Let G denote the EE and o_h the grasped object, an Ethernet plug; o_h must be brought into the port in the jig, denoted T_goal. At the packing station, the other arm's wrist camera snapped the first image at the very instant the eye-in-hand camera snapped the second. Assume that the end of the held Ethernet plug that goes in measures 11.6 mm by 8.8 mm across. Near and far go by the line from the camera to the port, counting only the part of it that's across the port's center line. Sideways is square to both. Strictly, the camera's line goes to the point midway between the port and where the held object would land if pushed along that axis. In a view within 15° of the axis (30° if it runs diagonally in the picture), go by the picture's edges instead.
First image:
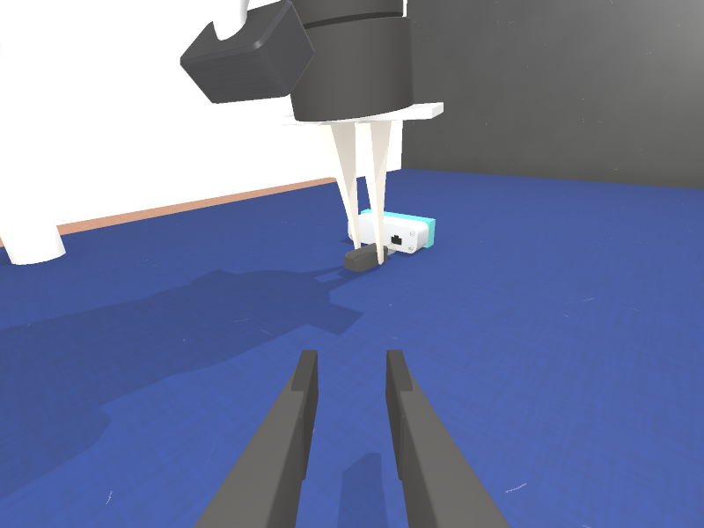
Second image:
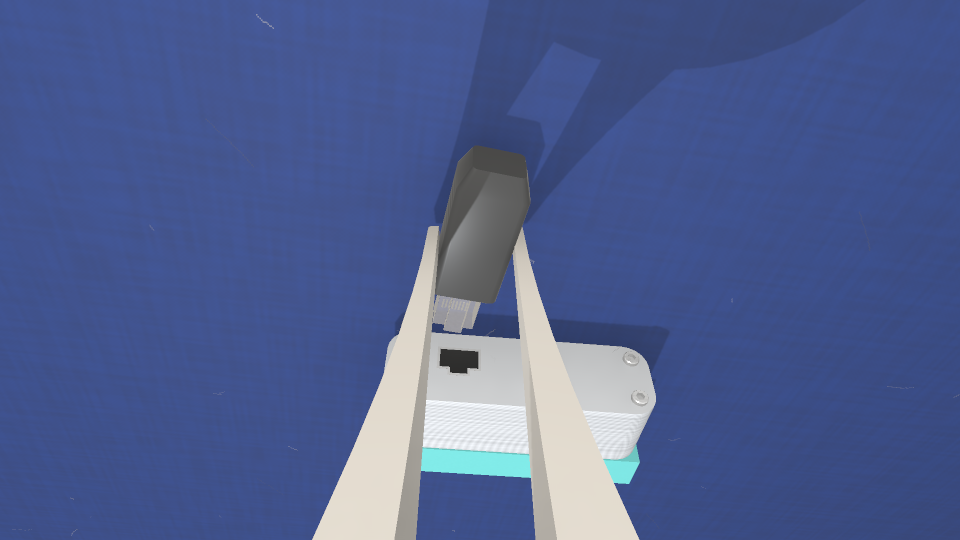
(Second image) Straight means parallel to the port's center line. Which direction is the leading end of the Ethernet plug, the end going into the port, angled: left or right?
left

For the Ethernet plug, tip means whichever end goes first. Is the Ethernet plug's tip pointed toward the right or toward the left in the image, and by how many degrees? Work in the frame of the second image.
Toward the left, 7°

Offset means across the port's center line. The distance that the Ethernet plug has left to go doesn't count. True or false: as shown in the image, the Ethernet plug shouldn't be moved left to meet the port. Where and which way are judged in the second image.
True

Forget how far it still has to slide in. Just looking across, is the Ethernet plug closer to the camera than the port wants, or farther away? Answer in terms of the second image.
farther away
